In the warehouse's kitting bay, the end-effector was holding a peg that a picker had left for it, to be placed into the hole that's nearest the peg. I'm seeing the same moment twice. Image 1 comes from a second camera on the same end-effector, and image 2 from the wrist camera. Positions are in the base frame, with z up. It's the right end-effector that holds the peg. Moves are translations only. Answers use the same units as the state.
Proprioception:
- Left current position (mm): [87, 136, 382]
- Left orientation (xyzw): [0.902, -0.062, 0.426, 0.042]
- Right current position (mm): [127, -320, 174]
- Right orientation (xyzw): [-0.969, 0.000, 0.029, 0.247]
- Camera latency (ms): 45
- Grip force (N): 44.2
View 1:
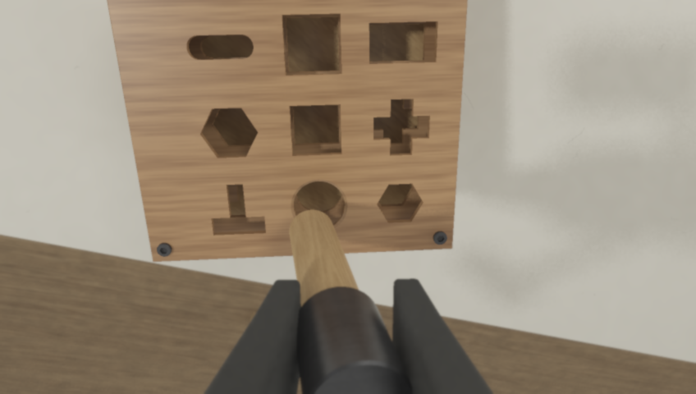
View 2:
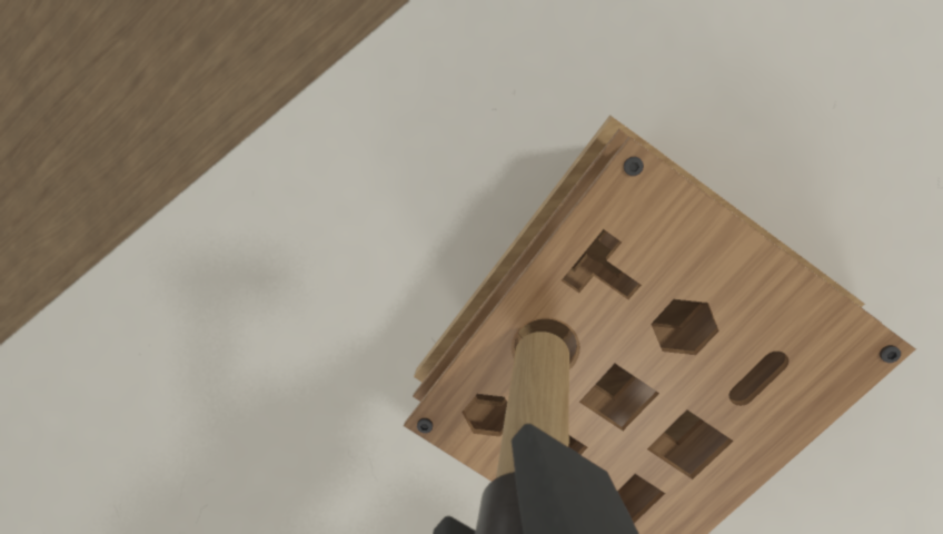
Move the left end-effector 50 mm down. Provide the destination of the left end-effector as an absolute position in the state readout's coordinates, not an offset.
[87, 136, 332]
